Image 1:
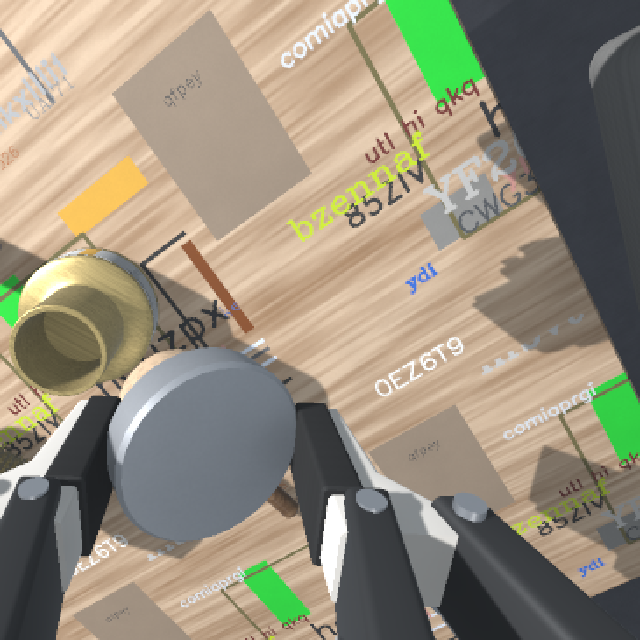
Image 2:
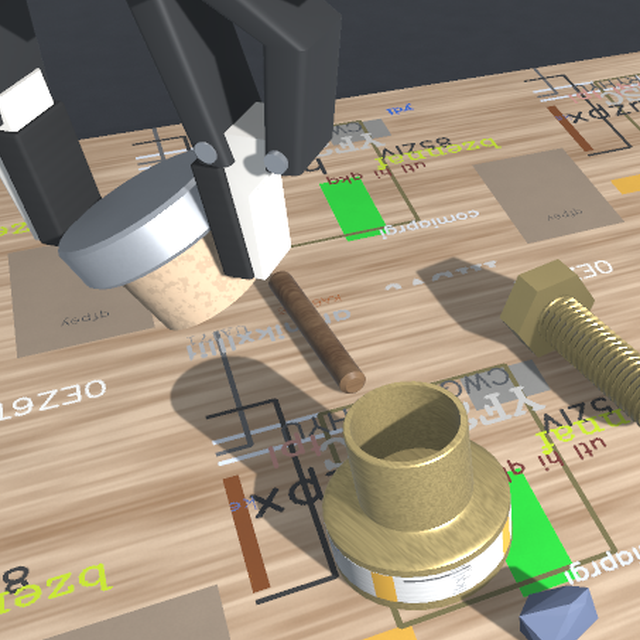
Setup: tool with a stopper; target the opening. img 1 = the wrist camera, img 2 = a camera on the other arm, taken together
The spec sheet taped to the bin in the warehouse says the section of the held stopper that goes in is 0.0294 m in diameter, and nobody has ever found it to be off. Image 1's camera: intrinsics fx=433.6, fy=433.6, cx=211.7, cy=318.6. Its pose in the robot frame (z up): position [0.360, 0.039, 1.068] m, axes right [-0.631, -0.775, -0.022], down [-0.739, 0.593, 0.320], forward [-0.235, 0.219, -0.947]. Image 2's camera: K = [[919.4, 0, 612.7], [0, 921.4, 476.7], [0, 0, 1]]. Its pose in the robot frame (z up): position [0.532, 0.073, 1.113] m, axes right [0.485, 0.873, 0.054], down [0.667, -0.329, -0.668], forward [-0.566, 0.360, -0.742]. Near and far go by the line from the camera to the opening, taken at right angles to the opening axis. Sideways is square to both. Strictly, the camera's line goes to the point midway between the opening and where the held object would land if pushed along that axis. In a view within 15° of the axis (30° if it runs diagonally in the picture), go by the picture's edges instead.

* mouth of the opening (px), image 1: [57, 352]
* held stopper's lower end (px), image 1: [171, 399]
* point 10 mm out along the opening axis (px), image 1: [46, 364]
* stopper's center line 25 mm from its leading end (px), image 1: [211, 451]
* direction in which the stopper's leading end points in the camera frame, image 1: [-0.42, -0.28, 0.86]
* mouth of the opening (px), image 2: [405, 421]
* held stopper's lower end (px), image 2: [213, 293]
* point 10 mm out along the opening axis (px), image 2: [401, 395]
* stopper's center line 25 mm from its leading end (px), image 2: [140, 208]
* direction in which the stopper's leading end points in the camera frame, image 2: [0.39, 0.66, 0.64]
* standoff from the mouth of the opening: 38.3 mm
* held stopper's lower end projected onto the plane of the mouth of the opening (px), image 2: [249, 405]
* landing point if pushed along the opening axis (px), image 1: [183, 343]

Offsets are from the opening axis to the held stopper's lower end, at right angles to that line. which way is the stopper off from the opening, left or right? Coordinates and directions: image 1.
right

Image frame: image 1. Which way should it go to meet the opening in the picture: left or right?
Left

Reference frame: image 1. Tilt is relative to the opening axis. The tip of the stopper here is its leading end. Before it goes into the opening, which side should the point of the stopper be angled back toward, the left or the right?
It should be angled back toward the right.

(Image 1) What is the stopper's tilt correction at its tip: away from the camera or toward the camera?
The tip needs 15° toward the camera.

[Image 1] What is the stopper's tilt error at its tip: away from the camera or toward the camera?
The tip is off by 15° away from the camera.

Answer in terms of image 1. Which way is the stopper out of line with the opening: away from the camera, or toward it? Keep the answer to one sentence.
It is out of line toward the camera.

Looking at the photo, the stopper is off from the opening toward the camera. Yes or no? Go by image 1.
Yes

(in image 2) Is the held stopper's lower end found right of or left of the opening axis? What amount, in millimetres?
left, 39.5 mm
